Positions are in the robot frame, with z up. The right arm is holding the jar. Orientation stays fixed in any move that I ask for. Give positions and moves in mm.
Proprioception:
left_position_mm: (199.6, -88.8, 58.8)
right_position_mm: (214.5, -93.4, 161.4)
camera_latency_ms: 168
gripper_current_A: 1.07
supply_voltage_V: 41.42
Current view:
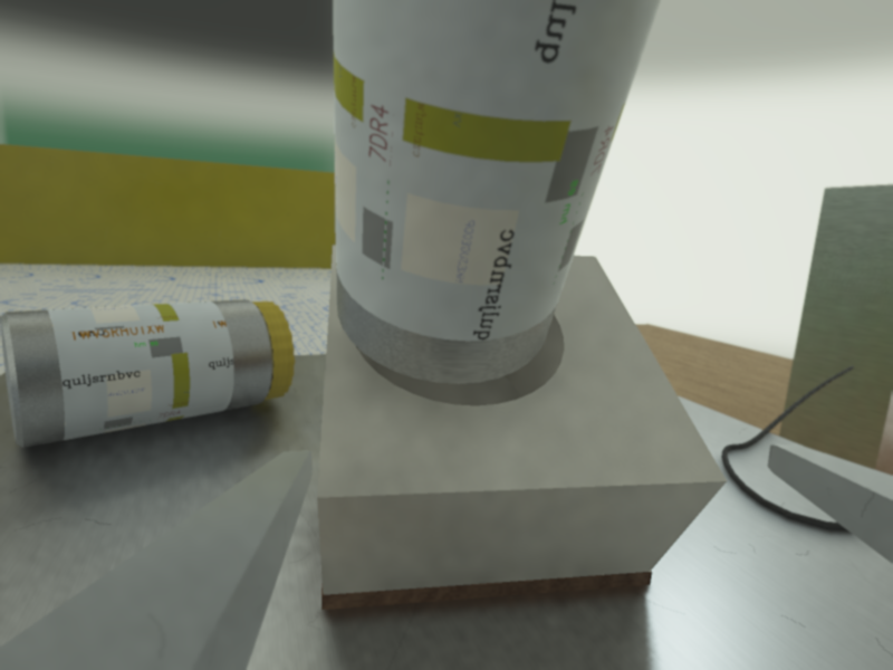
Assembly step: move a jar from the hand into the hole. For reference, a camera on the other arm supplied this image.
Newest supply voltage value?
41.42 V
